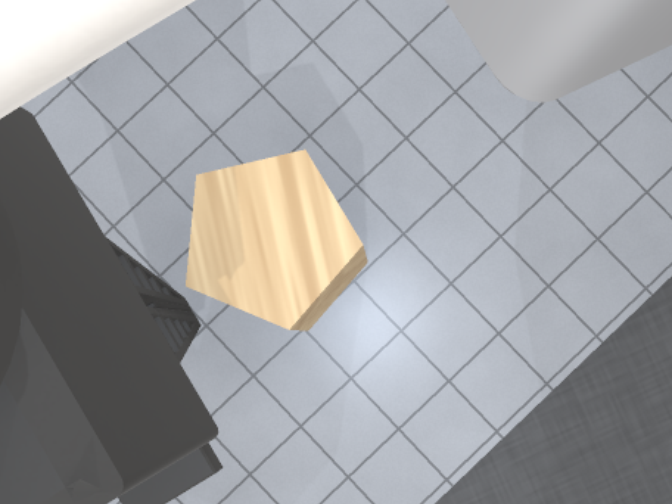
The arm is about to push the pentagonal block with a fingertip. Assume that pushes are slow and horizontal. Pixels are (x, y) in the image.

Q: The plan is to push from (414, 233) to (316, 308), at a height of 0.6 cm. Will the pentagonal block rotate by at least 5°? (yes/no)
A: yes
